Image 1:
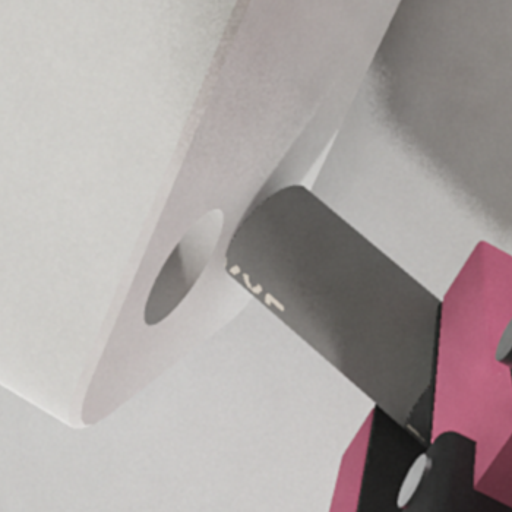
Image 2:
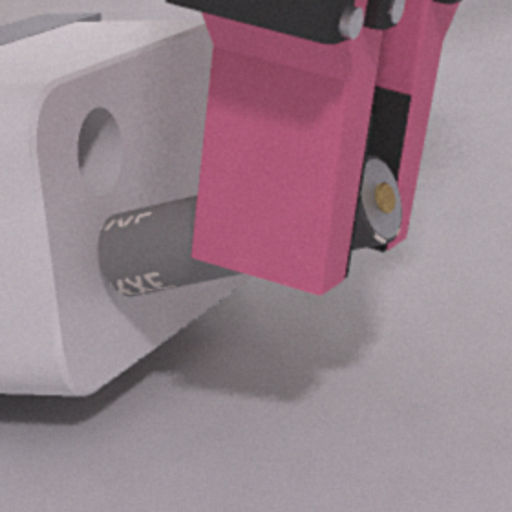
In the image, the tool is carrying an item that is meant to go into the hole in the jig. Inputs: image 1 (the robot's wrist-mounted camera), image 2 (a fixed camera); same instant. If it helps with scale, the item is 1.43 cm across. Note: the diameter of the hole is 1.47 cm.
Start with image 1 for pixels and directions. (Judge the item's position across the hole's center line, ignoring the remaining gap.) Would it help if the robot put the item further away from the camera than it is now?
No
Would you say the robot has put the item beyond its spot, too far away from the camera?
Yes
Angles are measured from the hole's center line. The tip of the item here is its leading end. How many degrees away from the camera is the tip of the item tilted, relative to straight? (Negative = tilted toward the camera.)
10°
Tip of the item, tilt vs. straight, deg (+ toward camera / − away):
-10°
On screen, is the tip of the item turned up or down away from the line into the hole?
up
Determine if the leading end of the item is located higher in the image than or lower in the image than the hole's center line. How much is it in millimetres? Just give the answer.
Higher, 9 mm
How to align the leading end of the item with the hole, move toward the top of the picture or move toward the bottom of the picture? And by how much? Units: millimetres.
Down, 9 mm
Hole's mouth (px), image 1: (184, 267)
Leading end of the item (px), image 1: (265, 229)
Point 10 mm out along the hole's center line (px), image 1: (262, 313)
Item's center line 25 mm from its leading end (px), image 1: (415, 357)
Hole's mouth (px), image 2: (100, 151)
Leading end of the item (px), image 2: (123, 255)
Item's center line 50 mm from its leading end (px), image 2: (381, 198)
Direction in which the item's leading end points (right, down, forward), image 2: [-0.91, 0.20, 0.36]
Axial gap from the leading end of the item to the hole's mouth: 2 mm
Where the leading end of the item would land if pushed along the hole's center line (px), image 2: (114, 255)
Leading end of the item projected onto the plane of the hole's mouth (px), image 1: (254, 222)
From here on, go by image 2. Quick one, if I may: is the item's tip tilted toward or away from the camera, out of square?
Away
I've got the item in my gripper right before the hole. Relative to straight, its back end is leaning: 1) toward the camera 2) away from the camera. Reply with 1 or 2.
1
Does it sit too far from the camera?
Yes.
